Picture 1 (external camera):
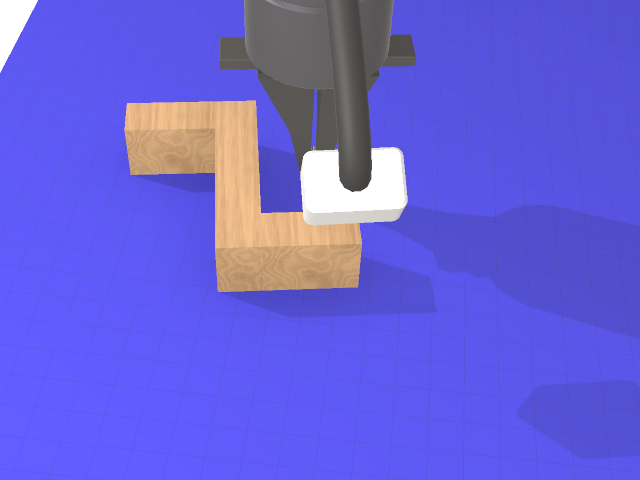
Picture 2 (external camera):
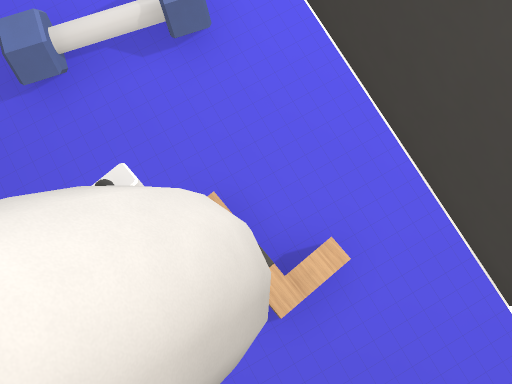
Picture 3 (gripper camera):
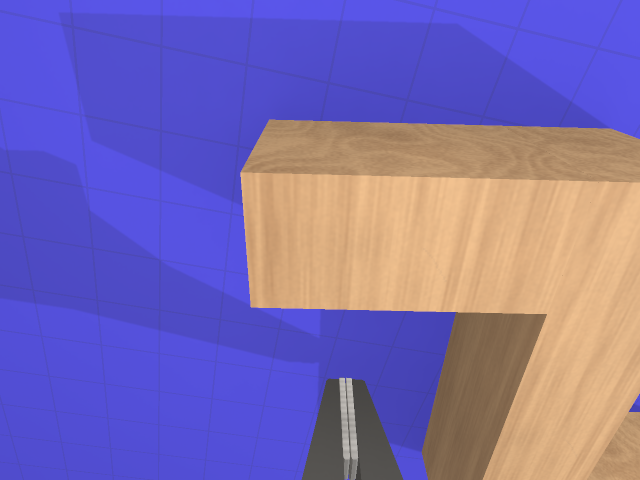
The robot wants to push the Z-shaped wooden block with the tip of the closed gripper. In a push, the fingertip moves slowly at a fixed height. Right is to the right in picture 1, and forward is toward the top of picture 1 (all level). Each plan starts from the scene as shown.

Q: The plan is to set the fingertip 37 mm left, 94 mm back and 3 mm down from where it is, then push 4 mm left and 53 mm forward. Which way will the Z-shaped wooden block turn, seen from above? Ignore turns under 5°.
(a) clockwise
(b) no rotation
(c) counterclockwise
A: b

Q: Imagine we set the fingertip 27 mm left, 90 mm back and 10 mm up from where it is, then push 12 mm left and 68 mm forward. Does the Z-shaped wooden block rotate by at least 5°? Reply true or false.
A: false

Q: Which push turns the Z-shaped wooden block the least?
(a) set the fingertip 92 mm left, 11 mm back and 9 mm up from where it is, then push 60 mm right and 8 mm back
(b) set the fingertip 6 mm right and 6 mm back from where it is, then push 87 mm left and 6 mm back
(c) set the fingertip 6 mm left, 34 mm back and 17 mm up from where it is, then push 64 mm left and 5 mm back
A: (a)

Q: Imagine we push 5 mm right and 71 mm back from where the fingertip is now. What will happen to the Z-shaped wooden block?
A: It slides, and turns clockwise by about 10° (seen from above).

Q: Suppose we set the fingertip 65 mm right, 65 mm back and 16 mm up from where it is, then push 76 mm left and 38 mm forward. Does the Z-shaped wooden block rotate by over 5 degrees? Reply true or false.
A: false

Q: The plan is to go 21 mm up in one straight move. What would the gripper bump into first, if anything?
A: Nothing

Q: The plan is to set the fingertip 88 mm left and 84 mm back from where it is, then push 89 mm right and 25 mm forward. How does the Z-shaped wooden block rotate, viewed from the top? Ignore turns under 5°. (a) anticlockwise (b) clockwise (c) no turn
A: a

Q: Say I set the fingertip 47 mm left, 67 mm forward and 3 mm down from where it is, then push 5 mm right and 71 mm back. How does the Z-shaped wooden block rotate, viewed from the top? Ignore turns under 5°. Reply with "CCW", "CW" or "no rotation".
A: no rotation

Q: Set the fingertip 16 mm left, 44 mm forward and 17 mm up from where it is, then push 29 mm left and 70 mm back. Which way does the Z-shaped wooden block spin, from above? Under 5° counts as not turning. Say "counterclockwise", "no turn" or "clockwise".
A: counterclockwise

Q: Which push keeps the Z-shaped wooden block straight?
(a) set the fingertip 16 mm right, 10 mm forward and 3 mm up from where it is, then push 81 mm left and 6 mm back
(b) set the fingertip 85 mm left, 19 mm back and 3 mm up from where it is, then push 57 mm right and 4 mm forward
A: (b)

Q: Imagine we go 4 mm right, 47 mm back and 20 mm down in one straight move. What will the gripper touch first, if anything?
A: The table

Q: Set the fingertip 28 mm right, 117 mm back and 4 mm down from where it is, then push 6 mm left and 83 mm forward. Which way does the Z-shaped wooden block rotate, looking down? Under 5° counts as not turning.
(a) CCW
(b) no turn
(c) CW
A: a

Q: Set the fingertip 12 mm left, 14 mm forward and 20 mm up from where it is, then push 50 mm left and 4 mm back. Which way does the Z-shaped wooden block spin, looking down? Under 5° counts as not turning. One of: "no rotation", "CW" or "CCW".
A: CCW
